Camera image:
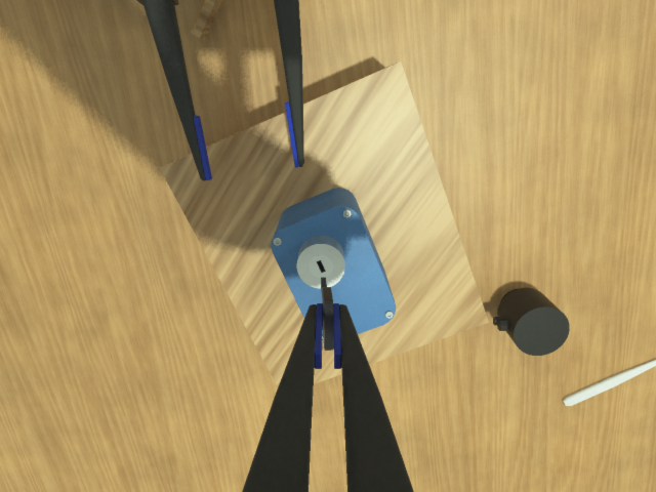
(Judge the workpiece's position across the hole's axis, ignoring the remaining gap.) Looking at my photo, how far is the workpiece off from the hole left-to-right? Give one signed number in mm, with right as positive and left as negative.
+1 mm

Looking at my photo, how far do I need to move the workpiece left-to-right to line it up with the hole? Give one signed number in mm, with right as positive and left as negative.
-1 mm

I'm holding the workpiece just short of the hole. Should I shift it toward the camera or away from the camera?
I should shift it away from the camera.

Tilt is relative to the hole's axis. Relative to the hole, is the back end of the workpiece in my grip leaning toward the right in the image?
Yes

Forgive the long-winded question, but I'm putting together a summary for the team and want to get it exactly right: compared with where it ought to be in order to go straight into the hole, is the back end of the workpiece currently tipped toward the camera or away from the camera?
Toward

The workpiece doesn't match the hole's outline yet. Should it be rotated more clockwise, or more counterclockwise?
It should be rotated more counterclockwise.

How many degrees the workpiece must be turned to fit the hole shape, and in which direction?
23° counterclockwise

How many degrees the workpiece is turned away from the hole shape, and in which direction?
23° clockwise
